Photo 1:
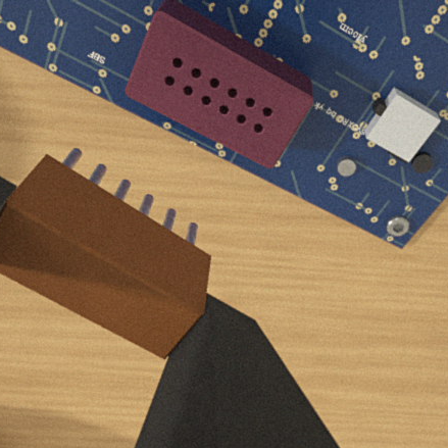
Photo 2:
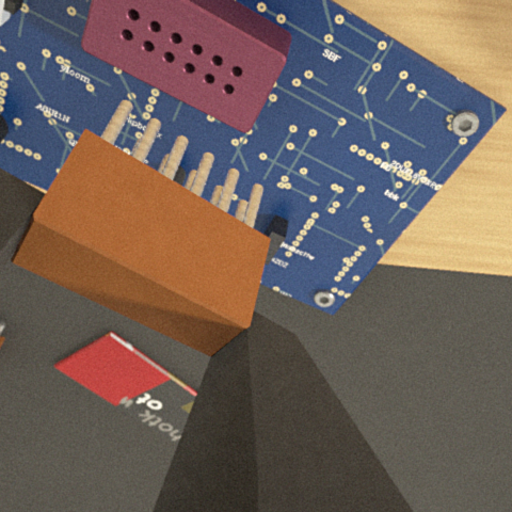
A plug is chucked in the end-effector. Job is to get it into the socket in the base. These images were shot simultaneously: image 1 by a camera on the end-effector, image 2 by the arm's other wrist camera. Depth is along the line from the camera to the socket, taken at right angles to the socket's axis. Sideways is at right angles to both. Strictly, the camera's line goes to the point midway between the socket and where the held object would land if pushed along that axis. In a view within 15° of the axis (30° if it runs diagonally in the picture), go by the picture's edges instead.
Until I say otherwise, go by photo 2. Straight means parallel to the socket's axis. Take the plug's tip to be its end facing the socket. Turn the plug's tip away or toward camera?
away

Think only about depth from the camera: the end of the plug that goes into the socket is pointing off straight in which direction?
Toward the camera

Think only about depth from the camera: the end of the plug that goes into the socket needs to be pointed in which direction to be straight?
Away from the camera

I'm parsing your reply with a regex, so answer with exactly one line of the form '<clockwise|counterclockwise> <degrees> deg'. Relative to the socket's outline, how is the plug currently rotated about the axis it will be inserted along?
clockwise 9 deg

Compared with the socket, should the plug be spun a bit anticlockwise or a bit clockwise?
anticlockwise

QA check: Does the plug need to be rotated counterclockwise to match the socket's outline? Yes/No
Yes

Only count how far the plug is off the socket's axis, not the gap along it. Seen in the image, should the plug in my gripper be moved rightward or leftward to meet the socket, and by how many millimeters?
Leftward, 6.6 mm

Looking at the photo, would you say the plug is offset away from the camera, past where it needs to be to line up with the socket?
No

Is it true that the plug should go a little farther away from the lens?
Yes

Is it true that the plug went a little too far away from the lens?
No
